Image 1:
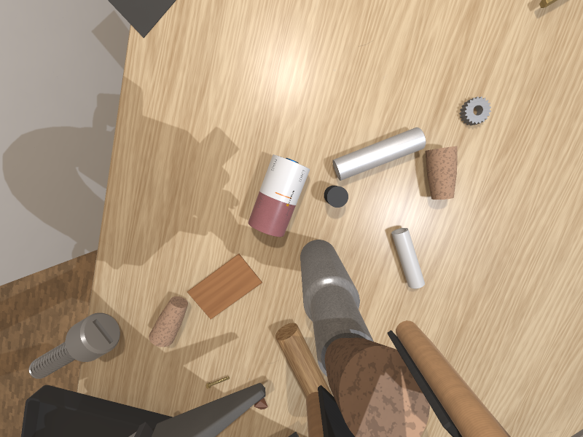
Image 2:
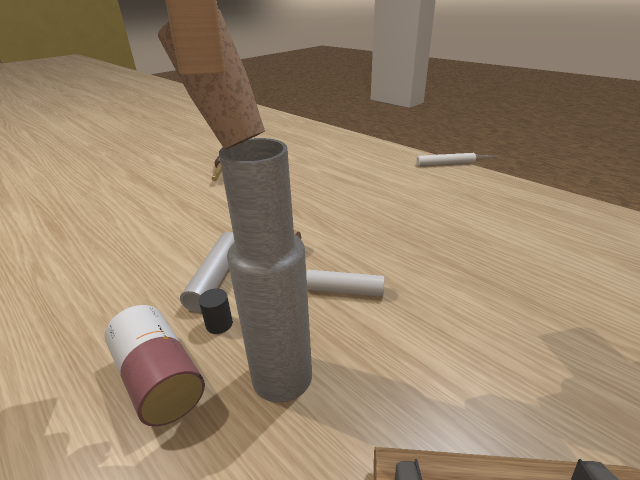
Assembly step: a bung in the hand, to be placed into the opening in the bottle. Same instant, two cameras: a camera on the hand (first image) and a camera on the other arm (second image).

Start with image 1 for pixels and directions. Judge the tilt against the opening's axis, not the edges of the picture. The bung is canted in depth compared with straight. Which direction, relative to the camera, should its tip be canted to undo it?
Toward the camera
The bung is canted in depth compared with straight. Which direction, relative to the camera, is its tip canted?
Away from the camera
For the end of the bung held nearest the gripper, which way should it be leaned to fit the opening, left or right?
left
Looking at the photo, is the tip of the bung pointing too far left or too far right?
It's pointing too far left.
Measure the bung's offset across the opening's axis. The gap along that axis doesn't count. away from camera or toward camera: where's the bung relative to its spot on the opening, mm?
toward camera, 2.2 mm
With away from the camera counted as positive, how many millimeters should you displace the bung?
2.2 mm
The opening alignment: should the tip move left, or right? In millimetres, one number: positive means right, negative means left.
1.4
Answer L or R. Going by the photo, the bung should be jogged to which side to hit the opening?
R
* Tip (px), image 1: (344, 359)
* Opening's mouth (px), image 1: (347, 356)
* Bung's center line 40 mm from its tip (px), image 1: (381, 394)
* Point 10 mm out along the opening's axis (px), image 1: (352, 375)
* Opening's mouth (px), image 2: (253, 149)
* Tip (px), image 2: (244, 140)
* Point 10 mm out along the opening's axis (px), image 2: (250, 123)
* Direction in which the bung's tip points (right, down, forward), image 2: [0.40, 0.88, 0.26]
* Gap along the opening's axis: 4.0 mm
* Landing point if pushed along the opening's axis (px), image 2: (246, 150)
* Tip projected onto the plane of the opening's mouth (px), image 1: (342, 353)
